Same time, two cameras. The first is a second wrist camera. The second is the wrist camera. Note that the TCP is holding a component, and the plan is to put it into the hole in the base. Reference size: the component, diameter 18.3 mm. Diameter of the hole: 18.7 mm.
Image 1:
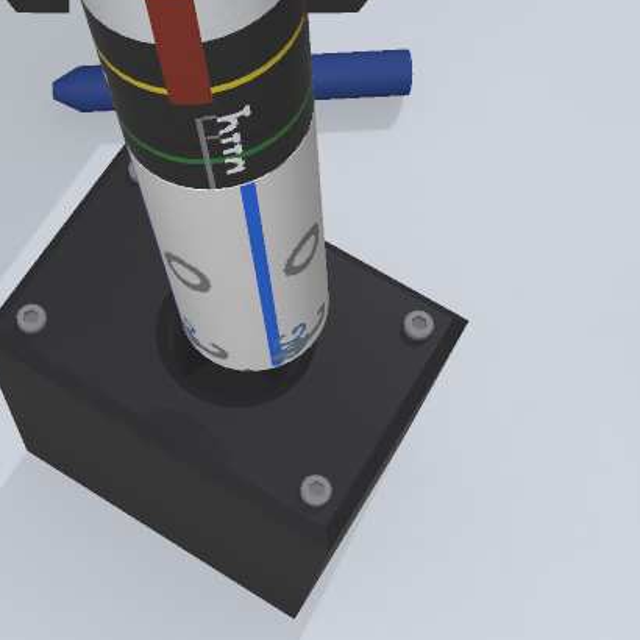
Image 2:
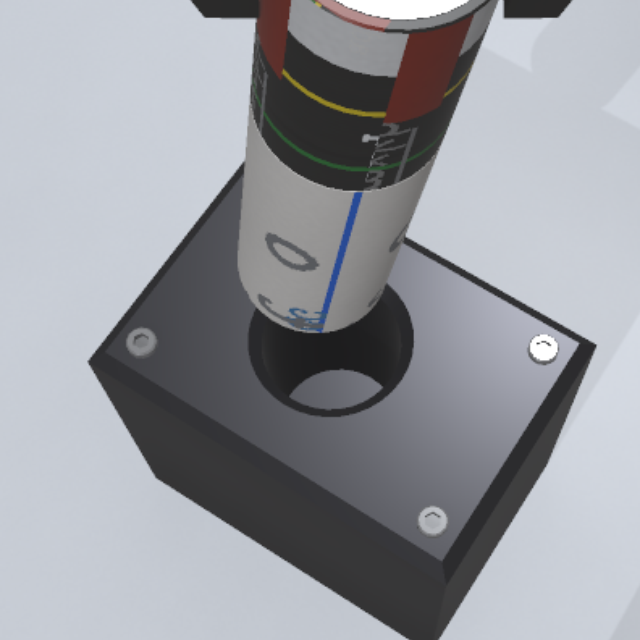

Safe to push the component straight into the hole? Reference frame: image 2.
Not yet. Swing the component's top 8° left and 5° away from the camera, pivoting on its tip. Shift the component 1.2 mm right and 3.3 mm toward the camera. Then push it straight in.
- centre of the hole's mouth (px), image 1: (236, 331)
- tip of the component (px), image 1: (254, 305)
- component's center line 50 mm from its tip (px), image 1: (201, 29)
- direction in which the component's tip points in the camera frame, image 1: [0.14, 0.42, 0.90]
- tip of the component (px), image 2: (313, 262)
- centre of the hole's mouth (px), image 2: (330, 338)
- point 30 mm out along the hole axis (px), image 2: (320, 230)
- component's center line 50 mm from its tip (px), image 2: (366, 34)
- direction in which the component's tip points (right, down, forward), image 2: [-0.14, 0.28, 0.95]
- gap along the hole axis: 16.0 mm
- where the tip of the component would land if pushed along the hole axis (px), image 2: (319, 317)
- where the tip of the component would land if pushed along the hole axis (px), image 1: (248, 353)
